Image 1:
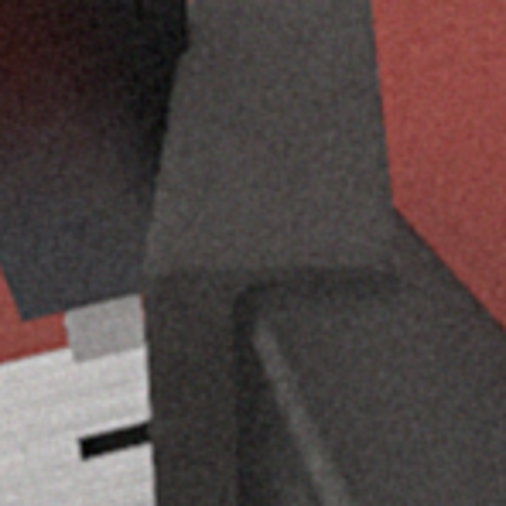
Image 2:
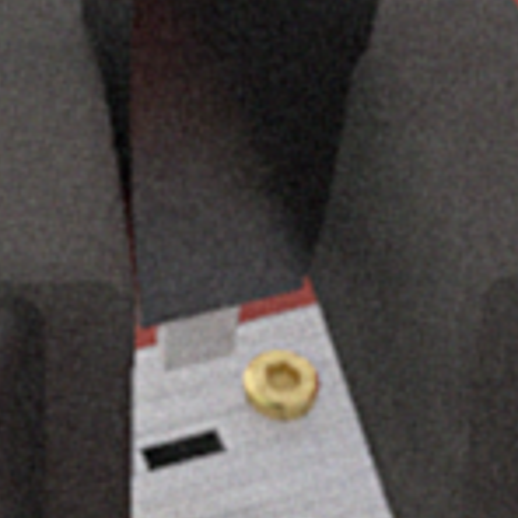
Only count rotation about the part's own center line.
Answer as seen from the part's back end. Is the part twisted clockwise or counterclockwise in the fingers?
counterclockwise
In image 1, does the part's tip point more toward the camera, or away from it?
away
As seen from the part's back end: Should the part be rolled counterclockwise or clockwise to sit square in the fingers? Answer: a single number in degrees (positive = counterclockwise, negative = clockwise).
-16
